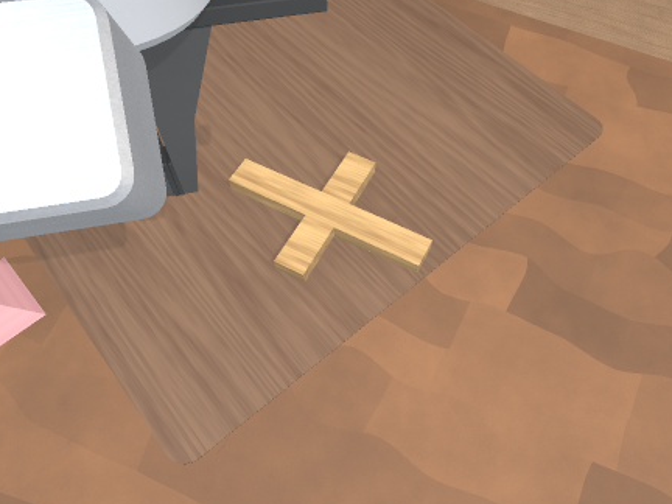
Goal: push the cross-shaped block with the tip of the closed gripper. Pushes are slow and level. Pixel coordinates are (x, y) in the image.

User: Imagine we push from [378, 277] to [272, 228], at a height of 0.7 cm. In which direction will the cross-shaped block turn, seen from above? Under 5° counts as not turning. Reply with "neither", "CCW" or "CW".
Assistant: CW
